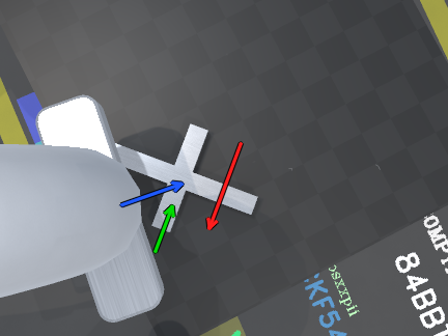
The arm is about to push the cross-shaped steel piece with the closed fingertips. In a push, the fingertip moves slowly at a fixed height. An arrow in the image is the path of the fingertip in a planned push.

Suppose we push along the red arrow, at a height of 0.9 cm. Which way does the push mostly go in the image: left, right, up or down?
down

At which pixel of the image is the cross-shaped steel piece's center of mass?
[180, 177]

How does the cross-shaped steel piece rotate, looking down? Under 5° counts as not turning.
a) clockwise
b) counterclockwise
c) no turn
a
